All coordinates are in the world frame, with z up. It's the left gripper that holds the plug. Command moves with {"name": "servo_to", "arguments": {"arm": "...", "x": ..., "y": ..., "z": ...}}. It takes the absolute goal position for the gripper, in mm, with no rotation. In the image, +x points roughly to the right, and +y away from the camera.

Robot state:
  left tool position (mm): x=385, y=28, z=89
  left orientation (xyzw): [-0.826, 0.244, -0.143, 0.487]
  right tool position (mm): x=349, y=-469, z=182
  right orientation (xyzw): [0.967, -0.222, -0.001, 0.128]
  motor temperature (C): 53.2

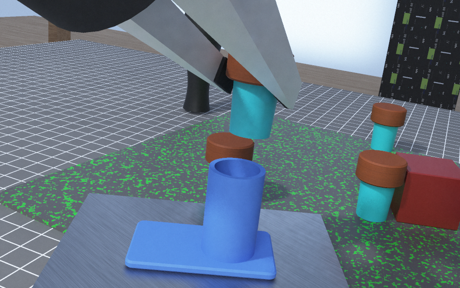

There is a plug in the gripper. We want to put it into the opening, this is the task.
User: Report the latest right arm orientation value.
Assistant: [0.967, -0.222, -0.001, 0.128]
